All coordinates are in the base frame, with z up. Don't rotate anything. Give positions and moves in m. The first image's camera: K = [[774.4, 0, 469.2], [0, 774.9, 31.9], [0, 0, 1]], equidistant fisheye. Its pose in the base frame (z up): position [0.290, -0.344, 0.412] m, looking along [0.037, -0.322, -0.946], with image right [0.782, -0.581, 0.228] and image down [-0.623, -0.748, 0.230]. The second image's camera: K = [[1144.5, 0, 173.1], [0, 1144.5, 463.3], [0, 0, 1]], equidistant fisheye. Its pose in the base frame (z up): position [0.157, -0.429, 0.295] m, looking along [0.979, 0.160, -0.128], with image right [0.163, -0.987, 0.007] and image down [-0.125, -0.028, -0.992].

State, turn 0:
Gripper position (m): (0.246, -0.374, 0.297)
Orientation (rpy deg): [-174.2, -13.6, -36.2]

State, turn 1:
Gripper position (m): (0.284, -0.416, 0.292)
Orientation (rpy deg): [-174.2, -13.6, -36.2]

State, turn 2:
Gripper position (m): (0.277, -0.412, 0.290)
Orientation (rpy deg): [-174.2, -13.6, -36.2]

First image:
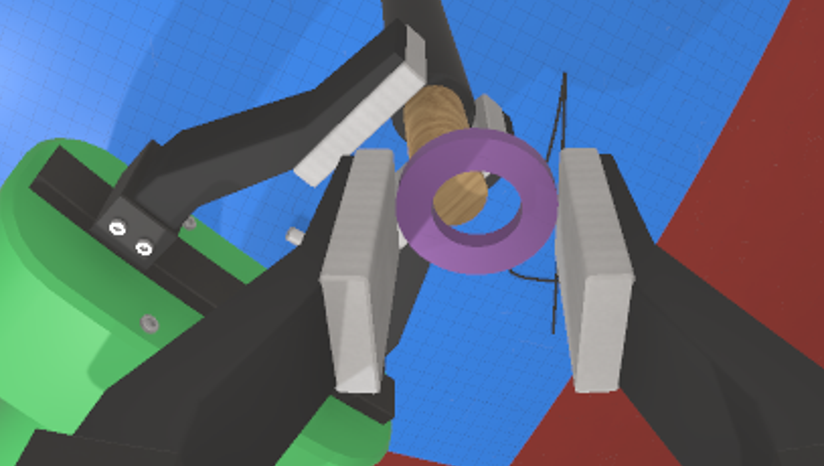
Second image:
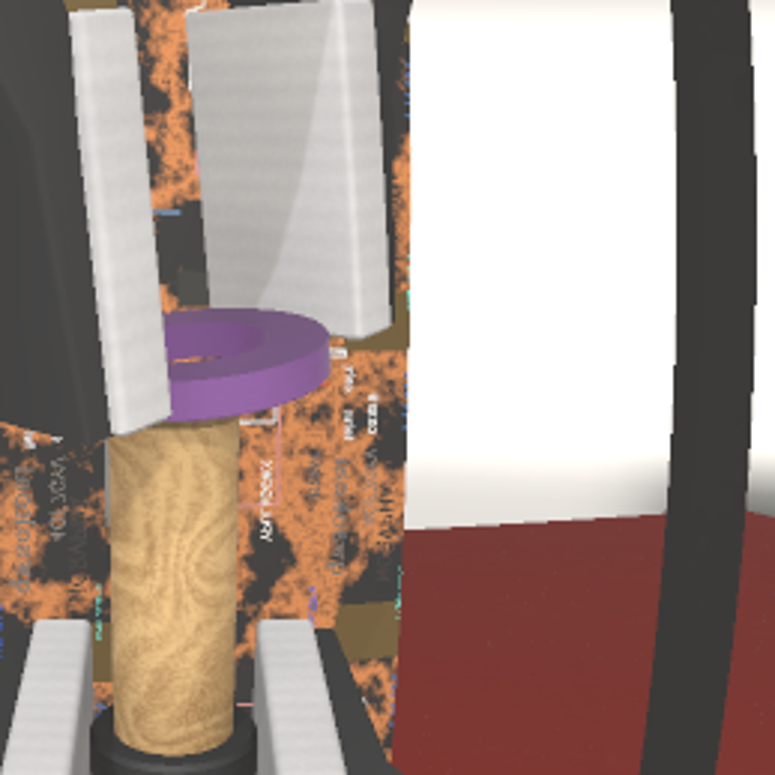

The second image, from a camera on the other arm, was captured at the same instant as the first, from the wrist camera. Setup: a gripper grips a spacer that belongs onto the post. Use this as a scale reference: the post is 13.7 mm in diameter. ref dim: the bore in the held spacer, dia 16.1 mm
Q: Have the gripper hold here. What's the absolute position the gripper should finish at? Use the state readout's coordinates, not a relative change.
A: (0.277, -0.412, 0.290)
